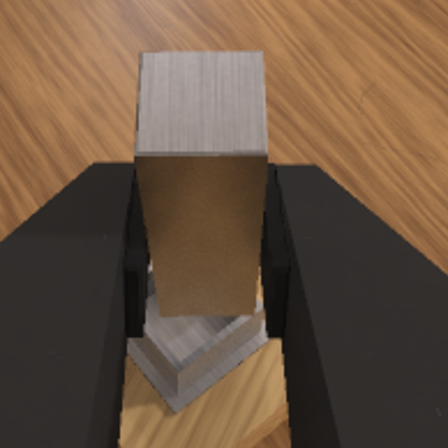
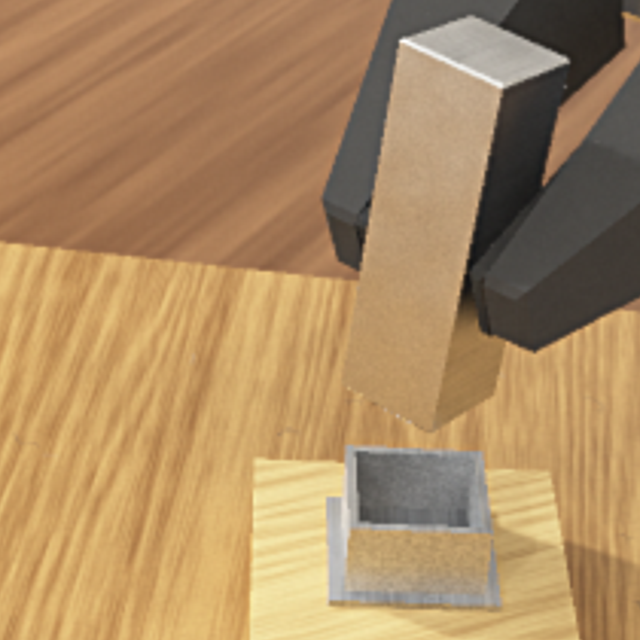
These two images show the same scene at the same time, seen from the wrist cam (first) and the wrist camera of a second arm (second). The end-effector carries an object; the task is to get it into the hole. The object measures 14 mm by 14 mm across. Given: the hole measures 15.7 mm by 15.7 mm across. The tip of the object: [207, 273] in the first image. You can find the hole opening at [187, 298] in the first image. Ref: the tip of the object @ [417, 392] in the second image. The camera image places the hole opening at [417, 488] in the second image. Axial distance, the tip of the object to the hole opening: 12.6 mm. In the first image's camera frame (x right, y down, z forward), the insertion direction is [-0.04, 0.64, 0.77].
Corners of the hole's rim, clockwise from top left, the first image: [121, 291], [195, 240], [254, 305], [179, 362]
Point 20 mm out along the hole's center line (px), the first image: [190, 236]
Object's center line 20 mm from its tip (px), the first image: [205, 211]
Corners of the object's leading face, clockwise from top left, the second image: [340, 386], [406, 351], [493, 397], [430, 436]
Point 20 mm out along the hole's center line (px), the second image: [431, 356]
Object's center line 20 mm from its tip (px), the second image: [446, 251]
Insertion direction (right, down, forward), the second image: [-0.11, 0.77, 0.62]
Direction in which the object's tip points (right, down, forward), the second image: [-0.20, 0.78, 0.59]
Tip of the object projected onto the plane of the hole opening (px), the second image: [409, 473]
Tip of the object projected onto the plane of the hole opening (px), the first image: [204, 309]
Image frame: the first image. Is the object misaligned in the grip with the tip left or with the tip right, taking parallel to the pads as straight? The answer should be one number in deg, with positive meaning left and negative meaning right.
-2
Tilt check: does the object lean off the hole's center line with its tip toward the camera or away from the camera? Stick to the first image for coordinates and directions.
Away
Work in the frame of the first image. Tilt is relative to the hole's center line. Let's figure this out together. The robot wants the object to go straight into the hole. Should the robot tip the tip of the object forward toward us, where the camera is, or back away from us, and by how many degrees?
Forward toward us, 4 degrees.
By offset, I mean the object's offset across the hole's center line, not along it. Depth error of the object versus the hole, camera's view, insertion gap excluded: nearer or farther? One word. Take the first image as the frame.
nearer
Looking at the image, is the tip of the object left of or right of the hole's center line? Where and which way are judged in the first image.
Right
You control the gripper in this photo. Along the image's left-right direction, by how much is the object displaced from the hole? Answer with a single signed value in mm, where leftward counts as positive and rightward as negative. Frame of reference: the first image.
-2.9 mm
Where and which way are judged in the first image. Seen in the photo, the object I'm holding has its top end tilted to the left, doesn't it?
Yes
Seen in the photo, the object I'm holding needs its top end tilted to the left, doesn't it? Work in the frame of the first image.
No
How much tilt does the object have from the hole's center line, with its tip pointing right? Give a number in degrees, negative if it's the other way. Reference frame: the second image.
-5
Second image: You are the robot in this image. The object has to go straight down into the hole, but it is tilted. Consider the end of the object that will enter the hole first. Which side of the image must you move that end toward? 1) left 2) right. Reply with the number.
2
